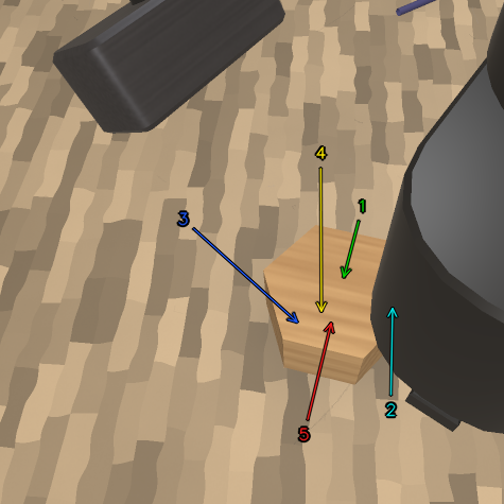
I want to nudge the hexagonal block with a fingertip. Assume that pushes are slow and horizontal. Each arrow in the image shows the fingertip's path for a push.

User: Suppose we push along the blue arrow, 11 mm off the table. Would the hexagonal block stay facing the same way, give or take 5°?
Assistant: No.
